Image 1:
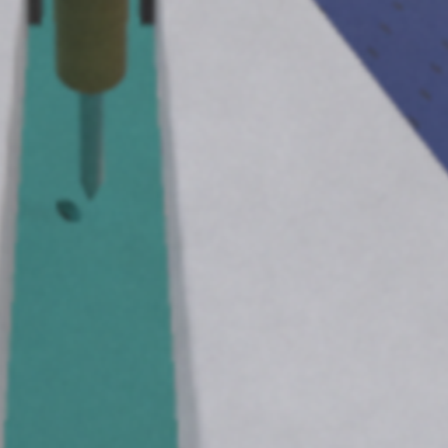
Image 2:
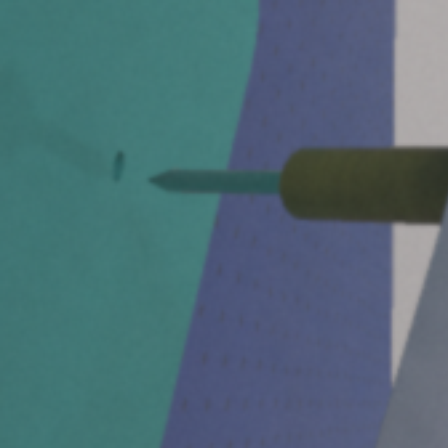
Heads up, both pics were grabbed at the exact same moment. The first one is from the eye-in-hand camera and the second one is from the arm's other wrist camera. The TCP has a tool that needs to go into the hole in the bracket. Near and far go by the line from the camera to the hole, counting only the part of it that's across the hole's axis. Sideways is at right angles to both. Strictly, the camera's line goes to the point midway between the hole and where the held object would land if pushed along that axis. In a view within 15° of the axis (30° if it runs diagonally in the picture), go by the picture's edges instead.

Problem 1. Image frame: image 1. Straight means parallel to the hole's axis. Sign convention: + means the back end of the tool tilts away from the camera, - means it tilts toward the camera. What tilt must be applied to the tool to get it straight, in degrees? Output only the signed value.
+28
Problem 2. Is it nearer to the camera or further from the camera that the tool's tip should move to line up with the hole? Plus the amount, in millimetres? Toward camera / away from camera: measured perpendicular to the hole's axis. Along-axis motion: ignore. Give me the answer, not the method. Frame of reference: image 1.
Further, 0.7 mm
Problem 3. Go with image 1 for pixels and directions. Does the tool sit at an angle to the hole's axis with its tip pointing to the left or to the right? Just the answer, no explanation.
Right
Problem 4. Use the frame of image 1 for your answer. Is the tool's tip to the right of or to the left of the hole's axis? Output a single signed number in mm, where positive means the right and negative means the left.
+1.3
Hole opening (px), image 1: (69, 210)
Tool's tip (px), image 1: (90, 200)
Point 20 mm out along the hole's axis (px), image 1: (152, 109)
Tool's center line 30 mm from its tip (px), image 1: (90, 54)
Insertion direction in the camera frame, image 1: [-0.52, 0.73, 0.44]
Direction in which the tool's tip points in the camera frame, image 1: [0.00, 0.71, 0.71]
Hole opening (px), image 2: (118, 166)
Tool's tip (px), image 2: (148, 180)
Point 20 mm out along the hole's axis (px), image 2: (274, 176)
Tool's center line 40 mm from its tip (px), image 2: (384, 184)
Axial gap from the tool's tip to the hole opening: 4.1 mm
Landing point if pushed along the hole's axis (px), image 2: (117, 178)
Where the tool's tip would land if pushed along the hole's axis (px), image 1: (74, 220)
